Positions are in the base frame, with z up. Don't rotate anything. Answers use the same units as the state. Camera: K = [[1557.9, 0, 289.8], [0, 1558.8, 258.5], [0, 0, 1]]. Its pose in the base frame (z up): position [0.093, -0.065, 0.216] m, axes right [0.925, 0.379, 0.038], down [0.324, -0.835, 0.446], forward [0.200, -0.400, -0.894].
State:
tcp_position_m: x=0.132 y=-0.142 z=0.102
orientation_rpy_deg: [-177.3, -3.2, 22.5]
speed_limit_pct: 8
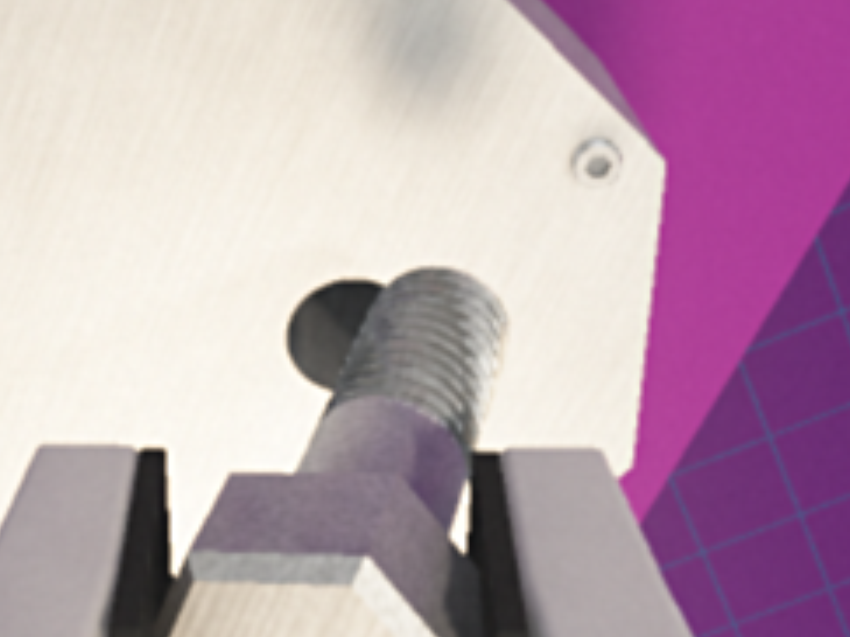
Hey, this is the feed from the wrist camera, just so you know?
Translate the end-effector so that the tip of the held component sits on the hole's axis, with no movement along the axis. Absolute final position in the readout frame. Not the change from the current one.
x=0.130 y=-0.158 z=0.102
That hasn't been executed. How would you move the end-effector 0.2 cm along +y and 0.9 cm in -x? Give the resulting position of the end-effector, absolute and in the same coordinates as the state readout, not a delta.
x=0.123 y=-0.140 z=0.102
